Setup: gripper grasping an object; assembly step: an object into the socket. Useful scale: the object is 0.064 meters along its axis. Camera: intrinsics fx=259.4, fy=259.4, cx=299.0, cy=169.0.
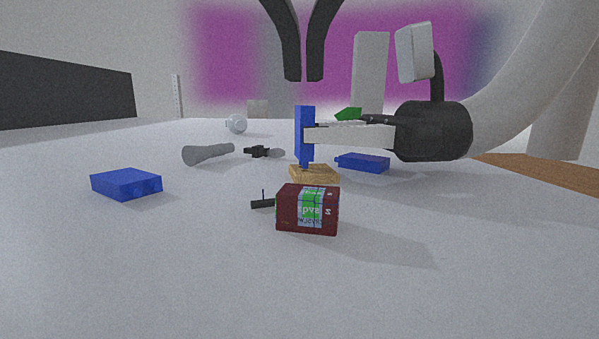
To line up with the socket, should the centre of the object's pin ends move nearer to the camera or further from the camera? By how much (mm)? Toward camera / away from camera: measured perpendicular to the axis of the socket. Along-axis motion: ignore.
Hard to tell from this view: somewhere between 8.0 mm nearer and 10.0 mm further. I'd look again from closer, or from another side.
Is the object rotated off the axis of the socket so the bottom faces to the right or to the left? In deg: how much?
0.0°
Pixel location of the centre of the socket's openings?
(303, 168)
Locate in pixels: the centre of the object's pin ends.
(303, 166)
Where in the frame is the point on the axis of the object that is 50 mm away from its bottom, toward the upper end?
(304, 119)
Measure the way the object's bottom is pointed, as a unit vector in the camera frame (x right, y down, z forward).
[-0.01, 0.97, 0.25]
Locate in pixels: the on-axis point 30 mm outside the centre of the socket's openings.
(304, 141)
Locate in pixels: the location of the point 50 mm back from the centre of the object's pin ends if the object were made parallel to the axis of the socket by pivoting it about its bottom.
(304, 119)
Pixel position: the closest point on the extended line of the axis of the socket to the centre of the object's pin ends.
(303, 166)
